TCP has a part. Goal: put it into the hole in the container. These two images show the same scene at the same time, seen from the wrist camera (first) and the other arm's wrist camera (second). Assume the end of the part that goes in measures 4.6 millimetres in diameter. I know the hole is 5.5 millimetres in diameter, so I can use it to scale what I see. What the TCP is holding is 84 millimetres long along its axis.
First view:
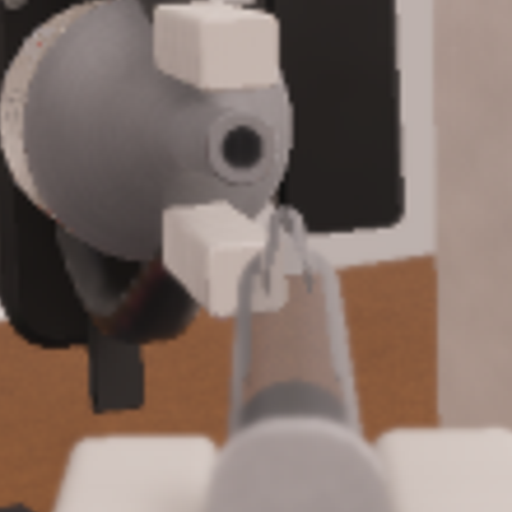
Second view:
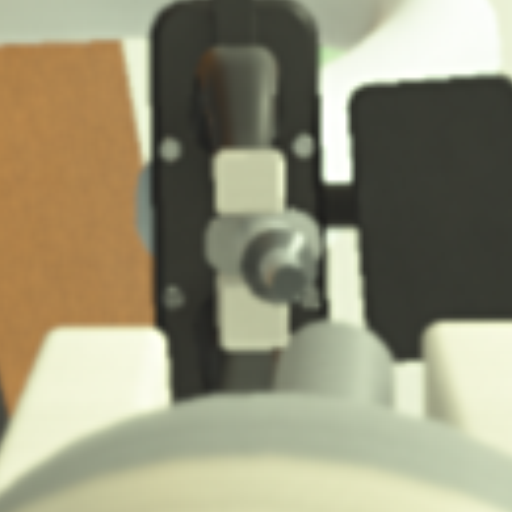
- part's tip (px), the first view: (285, 224)
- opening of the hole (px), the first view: (242, 148)
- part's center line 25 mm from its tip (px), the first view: (289, 307)
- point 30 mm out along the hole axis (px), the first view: (325, 169)
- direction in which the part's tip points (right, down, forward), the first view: [0.05, -0.18, 0.98]
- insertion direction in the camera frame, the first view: [-0.25, -0.02, 0.97]
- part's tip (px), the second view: (289, 282)
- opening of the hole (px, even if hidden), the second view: (336, 372)
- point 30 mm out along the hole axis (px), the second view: (347, 238)
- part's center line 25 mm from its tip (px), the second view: (276, 264)
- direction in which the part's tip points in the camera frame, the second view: [-0.04, -0.13, -0.99]
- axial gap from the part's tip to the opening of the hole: 25.7 mm
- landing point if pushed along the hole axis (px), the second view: (265, 407)
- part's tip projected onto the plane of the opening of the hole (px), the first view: (220, 198)

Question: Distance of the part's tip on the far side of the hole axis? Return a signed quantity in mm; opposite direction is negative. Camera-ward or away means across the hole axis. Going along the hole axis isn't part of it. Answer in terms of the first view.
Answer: -0.8

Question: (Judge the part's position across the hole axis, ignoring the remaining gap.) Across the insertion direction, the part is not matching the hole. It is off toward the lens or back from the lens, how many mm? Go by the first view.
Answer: Toward the lens, 0.8 mm.

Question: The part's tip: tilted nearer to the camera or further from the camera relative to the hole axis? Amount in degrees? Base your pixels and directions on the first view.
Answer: 14° further

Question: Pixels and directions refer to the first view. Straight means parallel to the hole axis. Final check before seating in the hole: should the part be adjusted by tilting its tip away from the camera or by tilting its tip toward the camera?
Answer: It should be adjusted by tilting its tip 14° toward the camera.

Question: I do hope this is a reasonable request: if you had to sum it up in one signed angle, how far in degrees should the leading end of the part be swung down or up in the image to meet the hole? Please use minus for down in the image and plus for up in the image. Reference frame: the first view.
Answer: -14°

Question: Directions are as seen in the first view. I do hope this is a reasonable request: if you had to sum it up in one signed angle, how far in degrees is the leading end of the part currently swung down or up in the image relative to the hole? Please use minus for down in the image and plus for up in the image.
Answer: +14°

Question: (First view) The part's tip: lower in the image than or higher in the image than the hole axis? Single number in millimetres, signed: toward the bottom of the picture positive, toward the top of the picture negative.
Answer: 6.7

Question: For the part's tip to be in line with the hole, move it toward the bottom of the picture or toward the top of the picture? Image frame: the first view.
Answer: up
